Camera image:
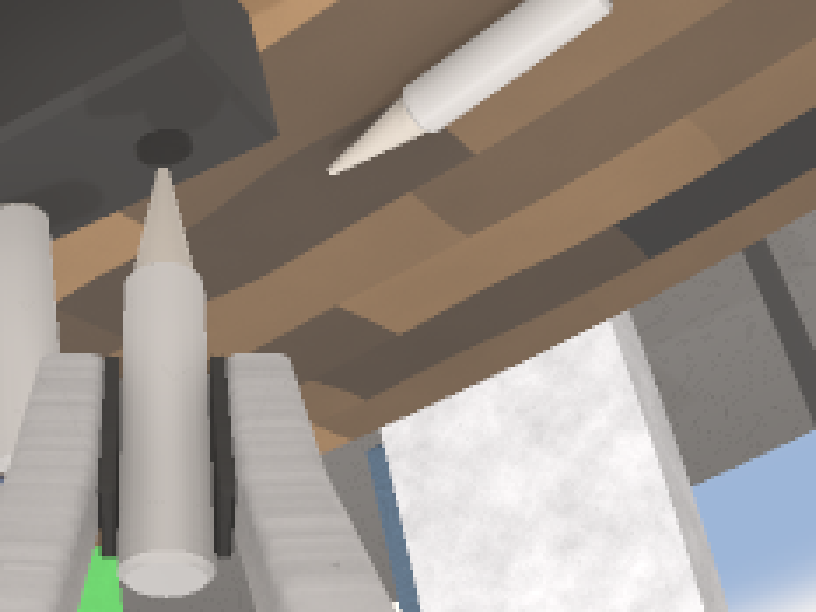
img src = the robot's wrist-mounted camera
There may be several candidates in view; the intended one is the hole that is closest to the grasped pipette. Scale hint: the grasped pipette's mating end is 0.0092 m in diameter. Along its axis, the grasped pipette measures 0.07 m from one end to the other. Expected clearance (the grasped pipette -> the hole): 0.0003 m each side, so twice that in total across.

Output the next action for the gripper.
Tilt the grasped pipette's back end 6 degrees right and 12 degrees to the far side, pivoting on its tip. Shift the grasped pipette 0.8 mm right and 1.3 mm to the far side. Then slide it straight in.

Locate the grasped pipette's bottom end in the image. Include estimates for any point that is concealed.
[162, 171]

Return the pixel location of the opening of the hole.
[164, 148]

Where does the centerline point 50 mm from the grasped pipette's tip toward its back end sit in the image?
[165, 438]

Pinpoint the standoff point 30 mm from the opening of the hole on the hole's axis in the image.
[190, 310]

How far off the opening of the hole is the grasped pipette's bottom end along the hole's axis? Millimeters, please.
5.5 mm

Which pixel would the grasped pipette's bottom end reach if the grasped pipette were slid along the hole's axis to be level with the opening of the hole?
[158, 144]

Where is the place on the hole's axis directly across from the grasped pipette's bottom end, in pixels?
[168, 175]

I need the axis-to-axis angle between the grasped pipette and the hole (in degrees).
13 degrees
